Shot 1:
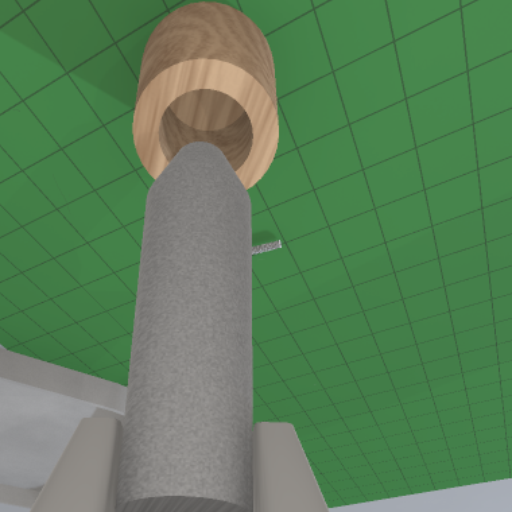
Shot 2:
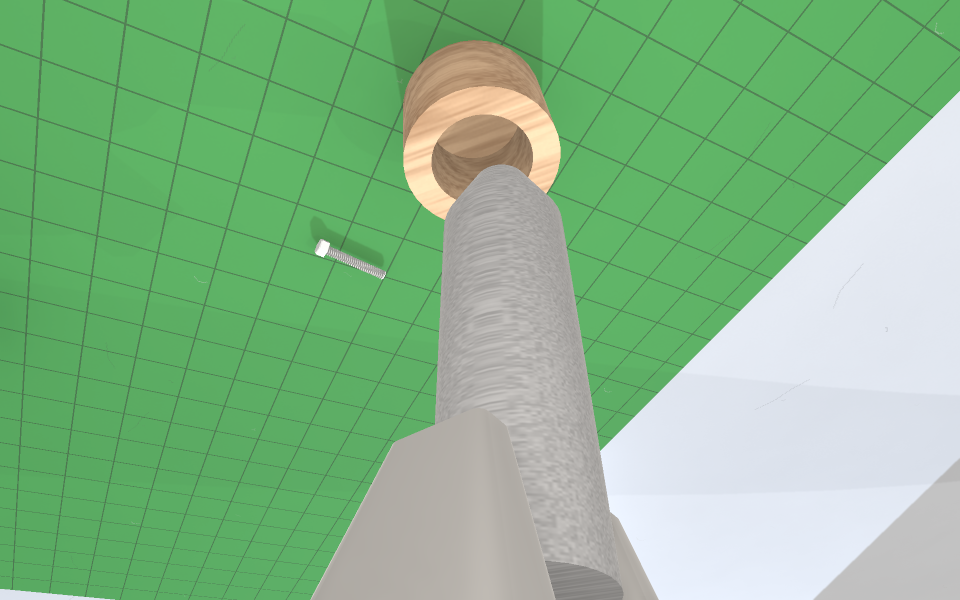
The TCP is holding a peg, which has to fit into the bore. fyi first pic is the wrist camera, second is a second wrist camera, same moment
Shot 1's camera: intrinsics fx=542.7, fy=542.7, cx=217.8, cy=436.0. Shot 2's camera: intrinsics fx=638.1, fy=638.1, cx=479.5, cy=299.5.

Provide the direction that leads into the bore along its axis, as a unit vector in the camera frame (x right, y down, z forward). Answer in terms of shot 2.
[-0.09, -0.67, 0.74]
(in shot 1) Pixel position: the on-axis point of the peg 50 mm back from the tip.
[192, 342]
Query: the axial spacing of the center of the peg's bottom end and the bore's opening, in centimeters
1.61 cm
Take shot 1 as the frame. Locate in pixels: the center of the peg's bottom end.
[200, 164]
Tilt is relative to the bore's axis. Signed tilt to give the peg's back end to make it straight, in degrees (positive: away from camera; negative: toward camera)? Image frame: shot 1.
-5°
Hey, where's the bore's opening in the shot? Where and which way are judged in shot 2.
[482, 162]
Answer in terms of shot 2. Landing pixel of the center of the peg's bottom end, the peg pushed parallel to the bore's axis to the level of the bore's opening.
[492, 151]
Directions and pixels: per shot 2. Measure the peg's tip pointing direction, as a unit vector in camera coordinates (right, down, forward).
[-0.01, -0.71, 0.71]
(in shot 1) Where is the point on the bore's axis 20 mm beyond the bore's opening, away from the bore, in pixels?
[204, 188]
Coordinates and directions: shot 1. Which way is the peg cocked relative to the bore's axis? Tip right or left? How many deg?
0°
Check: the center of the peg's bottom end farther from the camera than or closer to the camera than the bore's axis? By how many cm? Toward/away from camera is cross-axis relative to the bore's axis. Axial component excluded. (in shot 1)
closer, 0.35 cm
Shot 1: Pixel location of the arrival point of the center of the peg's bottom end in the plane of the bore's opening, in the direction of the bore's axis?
[202, 124]
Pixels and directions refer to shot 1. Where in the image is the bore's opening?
[205, 138]
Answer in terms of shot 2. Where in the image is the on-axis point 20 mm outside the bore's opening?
[491, 209]
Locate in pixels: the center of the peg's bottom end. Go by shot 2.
[500, 188]
